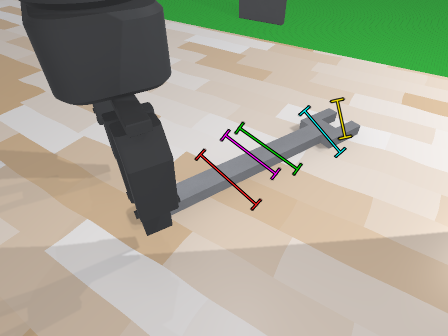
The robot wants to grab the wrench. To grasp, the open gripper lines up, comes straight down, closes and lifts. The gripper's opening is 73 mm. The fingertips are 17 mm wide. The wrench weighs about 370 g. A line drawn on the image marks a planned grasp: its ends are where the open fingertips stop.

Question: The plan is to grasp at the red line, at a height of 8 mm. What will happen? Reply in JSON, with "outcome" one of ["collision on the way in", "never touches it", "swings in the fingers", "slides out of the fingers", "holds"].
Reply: {"outcome": "holds"}
